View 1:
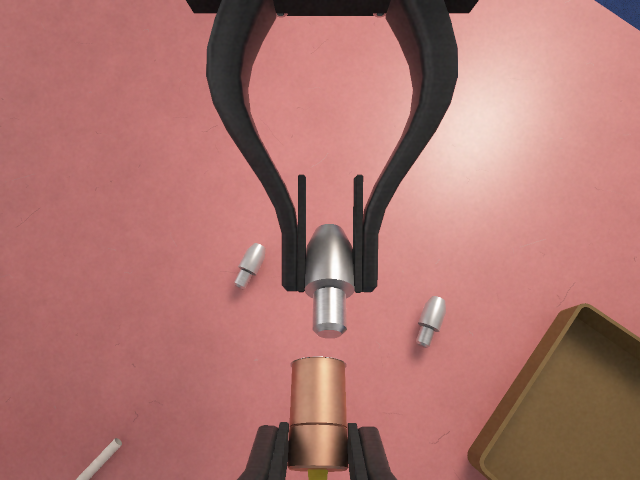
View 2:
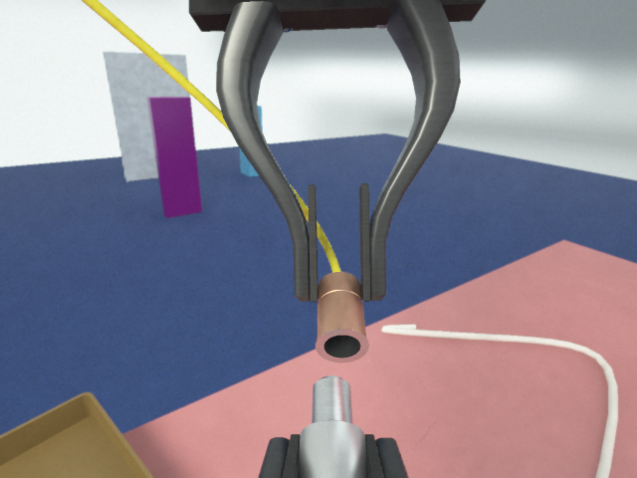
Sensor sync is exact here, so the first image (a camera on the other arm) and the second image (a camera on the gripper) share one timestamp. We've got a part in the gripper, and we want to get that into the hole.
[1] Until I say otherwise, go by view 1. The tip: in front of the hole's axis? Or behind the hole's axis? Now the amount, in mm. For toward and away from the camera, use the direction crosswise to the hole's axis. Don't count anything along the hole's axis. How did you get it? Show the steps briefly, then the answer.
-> View 1: tip at (329, 334), hole at (318, 365)
View 2: tip at (331, 383), hole at (342, 346)
Let g be the gap along the axis, d the offset away from view 1's camera, and s the offset to the right in view 1
s ≈ 3.1 mm
In view 1 it looks 8.6 mm out along the axis: 0.96 g - 0.28 d = 8.6
In view 2 it looks 9.2 mm out along the axis: 0.8 g + 0.6 d - 0.03 s = 9.2
Solving: g = 9.7 mm, d = 2.6 mm
Answer: Behind, 2.6 mm
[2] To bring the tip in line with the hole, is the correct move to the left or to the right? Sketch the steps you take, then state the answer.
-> Tip at (329, 334), hole at (318, 365)
Gap along the axis ≈ 9.7 mm
Pushed straight in, it lands at (329, 368)
Its miss has a component of 11.5 px to the right
Scale that way ≈ 3.69 px/mm
Offset = 11.5 / 3.69 = 3.1 mm
Answer: Left
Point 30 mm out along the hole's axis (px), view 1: (319, 268)
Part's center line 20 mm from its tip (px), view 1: (329, 273)
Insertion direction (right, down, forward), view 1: [-0.01, 0.82, -0.57]
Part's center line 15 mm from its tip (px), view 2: (332, 441)
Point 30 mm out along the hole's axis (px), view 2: (347, 460)
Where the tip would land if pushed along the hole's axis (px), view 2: (331, 352)
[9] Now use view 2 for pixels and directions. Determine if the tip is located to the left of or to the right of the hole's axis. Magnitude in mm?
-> Left, 3.2 mm
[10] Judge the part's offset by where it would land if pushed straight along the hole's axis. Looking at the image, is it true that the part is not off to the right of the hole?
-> Yes
